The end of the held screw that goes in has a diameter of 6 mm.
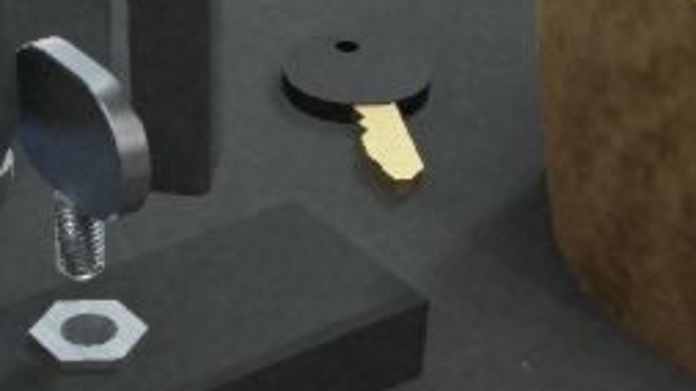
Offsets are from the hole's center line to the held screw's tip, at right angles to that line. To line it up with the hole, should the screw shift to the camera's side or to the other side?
the camera's side
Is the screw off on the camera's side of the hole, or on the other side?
the other side
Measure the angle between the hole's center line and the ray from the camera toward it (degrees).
55
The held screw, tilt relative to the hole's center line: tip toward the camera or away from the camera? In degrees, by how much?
0°
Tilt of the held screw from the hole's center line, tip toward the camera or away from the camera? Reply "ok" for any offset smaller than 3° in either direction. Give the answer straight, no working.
ok
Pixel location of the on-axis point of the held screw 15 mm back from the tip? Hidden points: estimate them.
(77, 159)
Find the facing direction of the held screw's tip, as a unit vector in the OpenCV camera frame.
[-0.04, 0.77, 0.64]
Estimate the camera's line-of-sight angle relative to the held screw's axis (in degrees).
57
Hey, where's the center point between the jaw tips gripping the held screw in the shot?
(75, 157)
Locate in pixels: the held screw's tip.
(80, 266)
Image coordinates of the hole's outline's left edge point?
(59, 330)
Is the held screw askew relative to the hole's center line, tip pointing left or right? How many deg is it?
0°
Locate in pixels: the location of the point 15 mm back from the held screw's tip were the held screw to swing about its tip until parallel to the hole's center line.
(77, 159)
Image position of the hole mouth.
(88, 329)
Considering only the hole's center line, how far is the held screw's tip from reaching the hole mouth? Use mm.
8.0 mm
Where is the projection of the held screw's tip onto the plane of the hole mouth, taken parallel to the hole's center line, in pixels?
(82, 321)
